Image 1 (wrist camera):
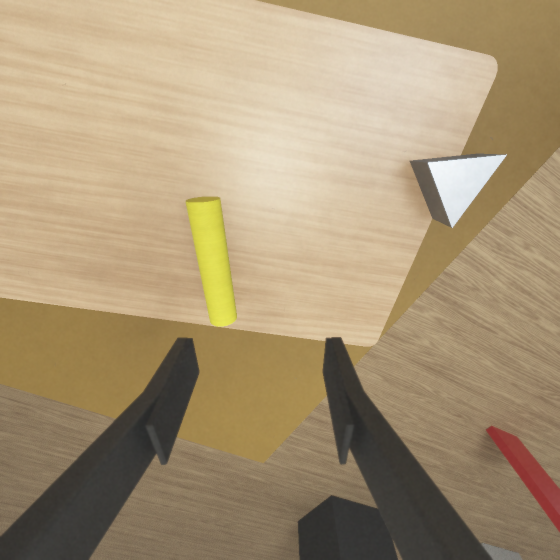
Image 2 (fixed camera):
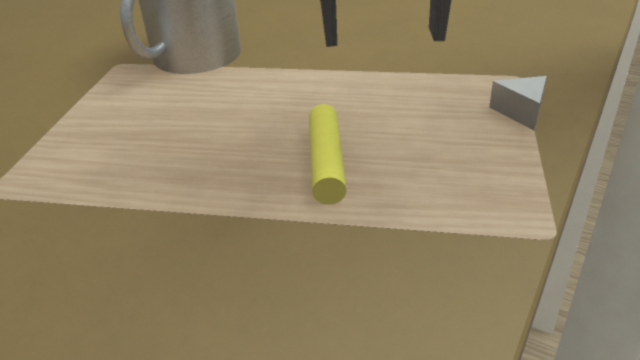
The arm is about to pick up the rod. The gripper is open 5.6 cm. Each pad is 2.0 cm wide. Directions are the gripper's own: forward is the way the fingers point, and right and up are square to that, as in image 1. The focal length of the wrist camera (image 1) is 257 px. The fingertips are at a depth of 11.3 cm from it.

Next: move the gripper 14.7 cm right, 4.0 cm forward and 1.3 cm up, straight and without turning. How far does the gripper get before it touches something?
All the way

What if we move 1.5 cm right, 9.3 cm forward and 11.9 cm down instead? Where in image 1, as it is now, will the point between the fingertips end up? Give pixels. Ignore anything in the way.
(287, 377)

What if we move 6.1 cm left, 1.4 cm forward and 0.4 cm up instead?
(135, 327)
